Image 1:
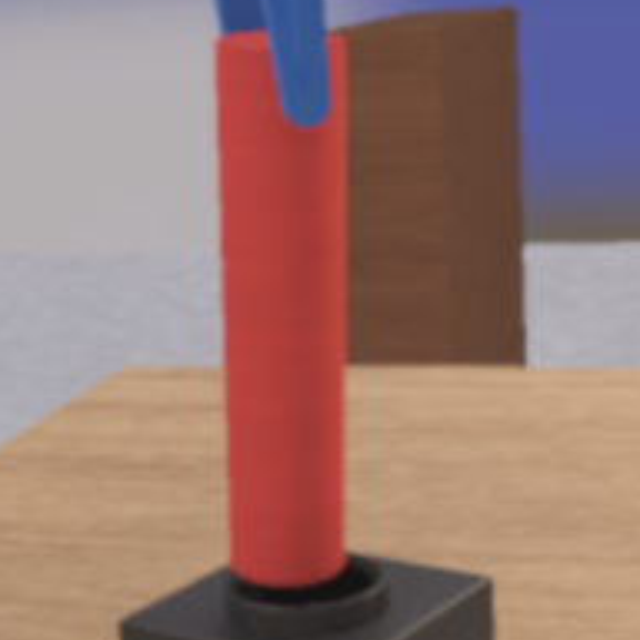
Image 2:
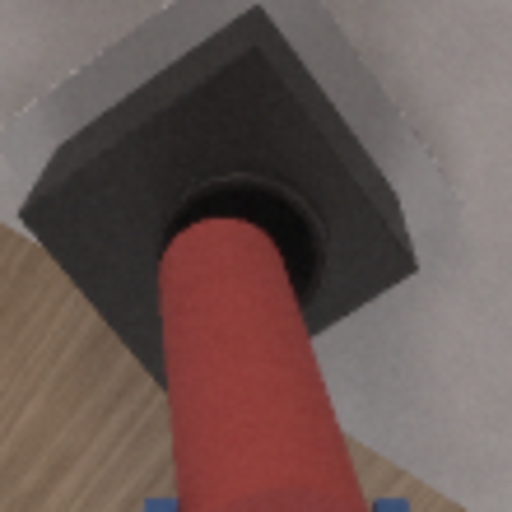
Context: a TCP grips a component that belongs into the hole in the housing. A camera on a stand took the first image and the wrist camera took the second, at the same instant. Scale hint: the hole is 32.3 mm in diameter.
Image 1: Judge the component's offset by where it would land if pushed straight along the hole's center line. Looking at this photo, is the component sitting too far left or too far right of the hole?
It's sitting too far left.
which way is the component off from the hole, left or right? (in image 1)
left
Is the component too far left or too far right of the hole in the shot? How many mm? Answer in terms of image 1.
Left, 3.9 mm
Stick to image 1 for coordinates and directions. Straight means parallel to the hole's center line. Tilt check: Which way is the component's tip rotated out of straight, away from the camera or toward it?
The tip is rotated 5.5° away from the camera.
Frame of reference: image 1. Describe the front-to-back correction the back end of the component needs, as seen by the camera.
Leaning away from the camera
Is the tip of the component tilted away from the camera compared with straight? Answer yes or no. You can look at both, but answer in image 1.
yes
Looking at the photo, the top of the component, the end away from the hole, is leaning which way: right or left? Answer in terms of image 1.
right
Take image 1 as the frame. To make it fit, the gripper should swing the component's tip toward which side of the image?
Right
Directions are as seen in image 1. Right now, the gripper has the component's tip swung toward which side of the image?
Left
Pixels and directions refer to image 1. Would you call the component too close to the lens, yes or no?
No
